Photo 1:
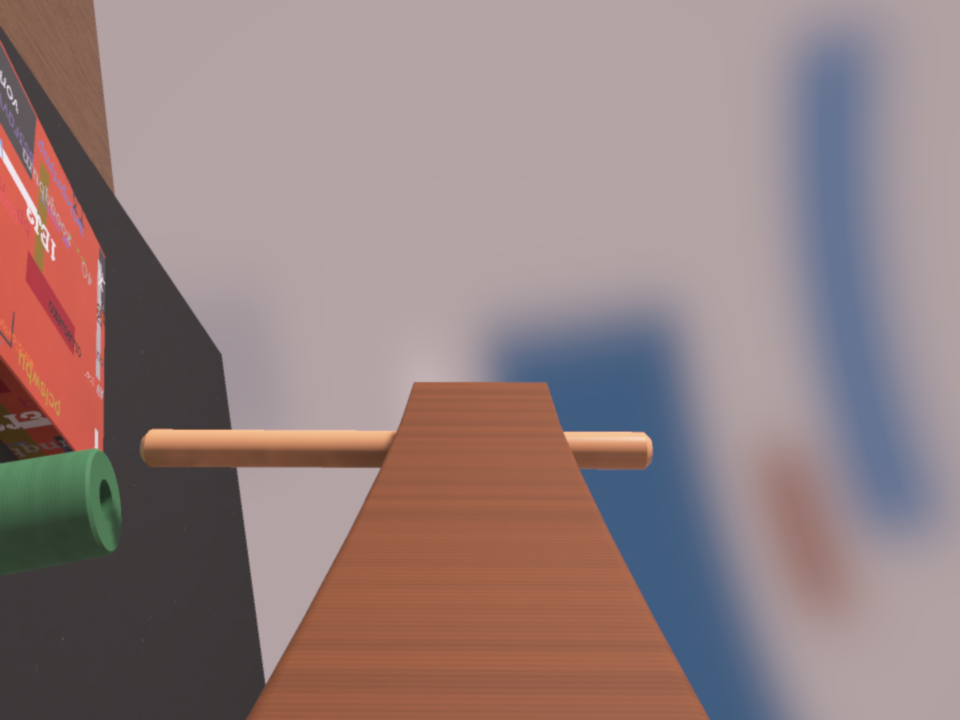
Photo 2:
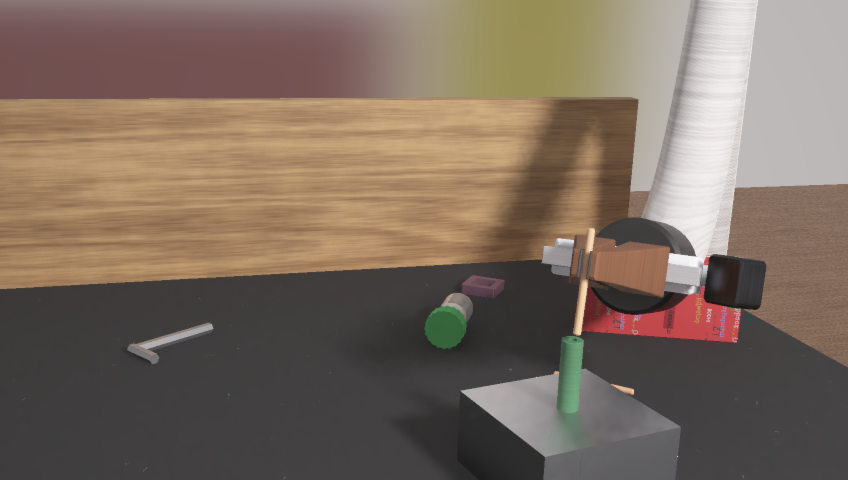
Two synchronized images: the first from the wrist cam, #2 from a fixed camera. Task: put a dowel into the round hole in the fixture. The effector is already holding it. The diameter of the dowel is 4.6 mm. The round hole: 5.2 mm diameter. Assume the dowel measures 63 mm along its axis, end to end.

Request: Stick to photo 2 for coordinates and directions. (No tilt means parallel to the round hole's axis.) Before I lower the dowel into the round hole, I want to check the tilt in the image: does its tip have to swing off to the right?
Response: Yes
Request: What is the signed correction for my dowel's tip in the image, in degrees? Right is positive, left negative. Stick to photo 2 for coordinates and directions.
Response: 3°
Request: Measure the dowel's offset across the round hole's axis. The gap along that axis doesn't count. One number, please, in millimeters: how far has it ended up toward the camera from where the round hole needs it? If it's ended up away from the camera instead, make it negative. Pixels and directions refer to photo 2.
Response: +5.2 mm
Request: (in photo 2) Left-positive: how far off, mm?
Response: -2.1 mm
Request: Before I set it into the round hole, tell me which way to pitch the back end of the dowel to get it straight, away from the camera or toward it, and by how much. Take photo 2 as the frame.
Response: Toward the camera by 14°
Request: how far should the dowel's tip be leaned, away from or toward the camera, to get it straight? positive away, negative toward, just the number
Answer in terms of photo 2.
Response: +14°
